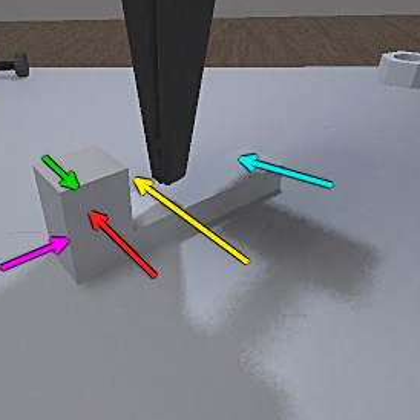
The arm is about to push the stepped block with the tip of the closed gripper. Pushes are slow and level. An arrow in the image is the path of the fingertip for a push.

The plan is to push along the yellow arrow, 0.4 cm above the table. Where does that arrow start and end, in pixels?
From (246, 261) to (136, 180)

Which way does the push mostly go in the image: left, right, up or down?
left

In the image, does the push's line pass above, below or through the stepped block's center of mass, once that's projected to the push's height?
Above it

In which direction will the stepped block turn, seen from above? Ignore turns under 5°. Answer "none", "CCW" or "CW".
CCW
